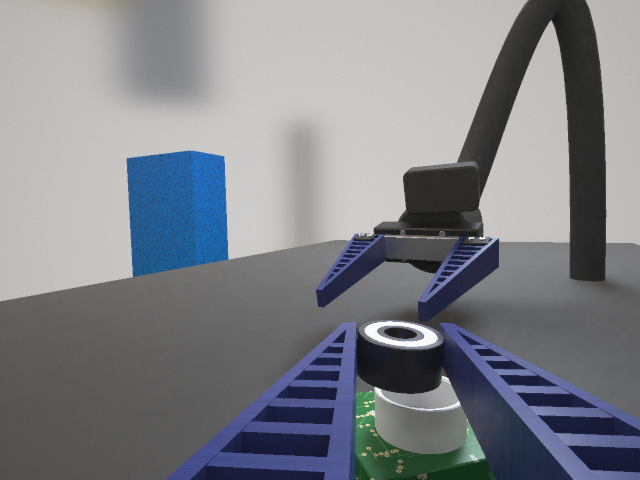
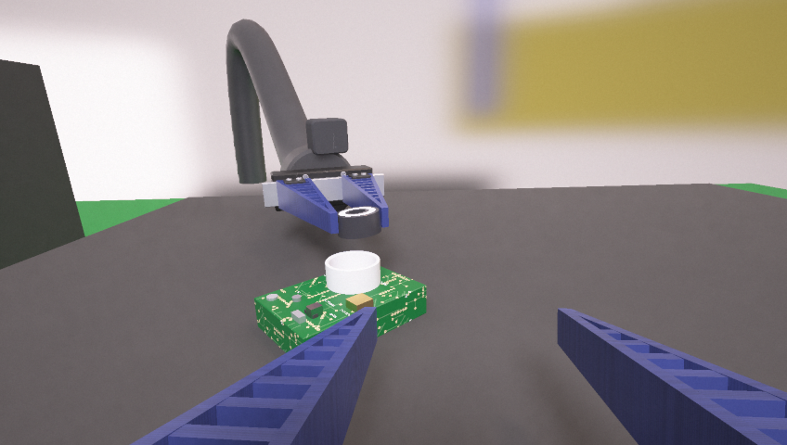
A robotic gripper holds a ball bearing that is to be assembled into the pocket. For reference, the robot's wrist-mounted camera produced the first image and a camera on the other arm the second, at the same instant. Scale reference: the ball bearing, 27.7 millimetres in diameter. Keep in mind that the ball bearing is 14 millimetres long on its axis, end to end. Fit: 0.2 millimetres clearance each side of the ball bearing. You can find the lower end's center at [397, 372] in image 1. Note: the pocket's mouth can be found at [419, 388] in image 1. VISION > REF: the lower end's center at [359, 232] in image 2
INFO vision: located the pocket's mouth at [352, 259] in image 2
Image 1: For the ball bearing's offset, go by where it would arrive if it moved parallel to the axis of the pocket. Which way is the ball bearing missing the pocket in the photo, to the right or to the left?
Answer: It's missing it to the left.
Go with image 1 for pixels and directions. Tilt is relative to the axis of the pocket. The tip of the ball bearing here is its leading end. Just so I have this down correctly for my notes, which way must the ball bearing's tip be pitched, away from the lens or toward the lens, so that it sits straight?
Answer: Toward
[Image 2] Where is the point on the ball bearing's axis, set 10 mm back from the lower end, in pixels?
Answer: [357, 217]
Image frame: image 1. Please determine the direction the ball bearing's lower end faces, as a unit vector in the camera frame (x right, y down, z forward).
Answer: [-0.04, 0.99, 0.11]
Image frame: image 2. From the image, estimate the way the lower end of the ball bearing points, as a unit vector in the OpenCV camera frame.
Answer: [0.11, 0.96, 0.26]
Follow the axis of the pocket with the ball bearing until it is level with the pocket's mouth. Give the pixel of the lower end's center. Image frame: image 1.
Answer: [398, 407]
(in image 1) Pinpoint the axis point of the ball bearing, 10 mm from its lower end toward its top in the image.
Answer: [399, 343]
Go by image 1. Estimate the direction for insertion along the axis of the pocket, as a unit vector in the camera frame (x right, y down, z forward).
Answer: [0.02, 1.00, 0.06]
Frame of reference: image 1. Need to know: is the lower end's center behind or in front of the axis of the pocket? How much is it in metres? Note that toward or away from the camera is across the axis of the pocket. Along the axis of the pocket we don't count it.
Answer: in front, 0.016 m
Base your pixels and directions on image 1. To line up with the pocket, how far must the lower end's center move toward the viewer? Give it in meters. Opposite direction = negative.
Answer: -0.016
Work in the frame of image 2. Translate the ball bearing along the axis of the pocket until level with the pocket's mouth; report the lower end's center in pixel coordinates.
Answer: [360, 250]
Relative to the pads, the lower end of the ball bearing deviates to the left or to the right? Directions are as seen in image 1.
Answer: left
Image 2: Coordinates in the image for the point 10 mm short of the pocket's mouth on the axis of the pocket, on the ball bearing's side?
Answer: [351, 243]
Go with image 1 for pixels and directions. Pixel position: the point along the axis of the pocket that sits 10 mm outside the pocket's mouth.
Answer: [419, 362]
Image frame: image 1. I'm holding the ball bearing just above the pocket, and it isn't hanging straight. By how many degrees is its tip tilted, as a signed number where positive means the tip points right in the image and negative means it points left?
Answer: -4°
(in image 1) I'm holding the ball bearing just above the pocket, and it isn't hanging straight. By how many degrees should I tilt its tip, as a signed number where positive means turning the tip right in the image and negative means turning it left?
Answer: 4°
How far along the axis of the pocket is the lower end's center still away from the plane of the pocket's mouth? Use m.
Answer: 0.012 m
